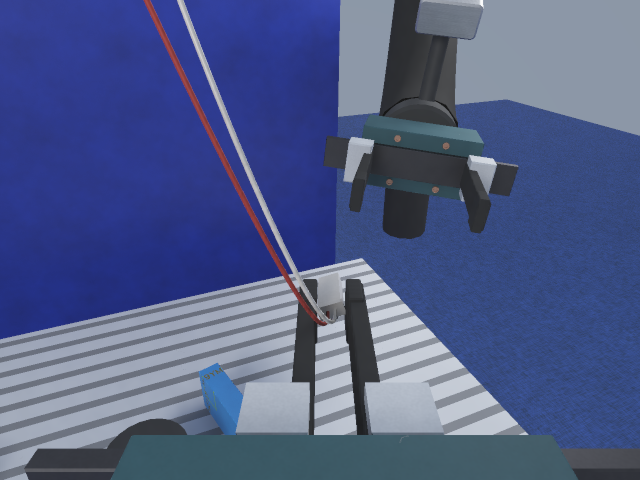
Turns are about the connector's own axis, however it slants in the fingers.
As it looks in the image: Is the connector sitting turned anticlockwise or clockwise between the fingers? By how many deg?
anticlockwise, 18°

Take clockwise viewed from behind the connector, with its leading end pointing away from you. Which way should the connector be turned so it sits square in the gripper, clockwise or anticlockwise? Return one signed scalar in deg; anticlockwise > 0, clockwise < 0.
-18

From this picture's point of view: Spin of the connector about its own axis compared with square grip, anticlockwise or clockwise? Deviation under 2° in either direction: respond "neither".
anticlockwise
